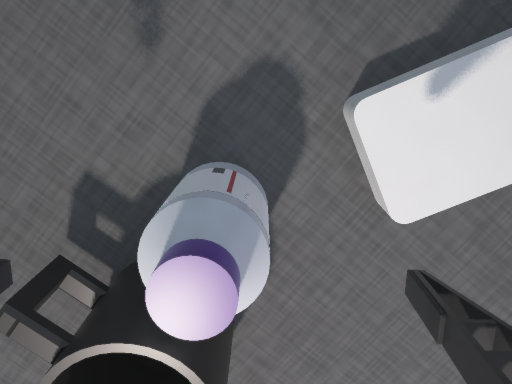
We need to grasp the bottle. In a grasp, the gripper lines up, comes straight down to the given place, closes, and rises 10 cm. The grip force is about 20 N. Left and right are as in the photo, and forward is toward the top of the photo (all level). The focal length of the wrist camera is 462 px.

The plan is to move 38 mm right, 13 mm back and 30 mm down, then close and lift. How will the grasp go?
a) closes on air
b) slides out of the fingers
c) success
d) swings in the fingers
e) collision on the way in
e

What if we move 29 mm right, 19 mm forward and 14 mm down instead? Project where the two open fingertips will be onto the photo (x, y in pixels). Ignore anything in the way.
(126, 193) and (495, 202)

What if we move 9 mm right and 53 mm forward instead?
(21, 71) and (461, 80)

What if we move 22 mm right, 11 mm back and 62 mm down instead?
(148, 234) and (412, 240)

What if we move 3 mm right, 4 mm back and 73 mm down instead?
(110, 210) and (361, 216)

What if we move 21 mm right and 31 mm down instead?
(123, 233) and (441, 241)
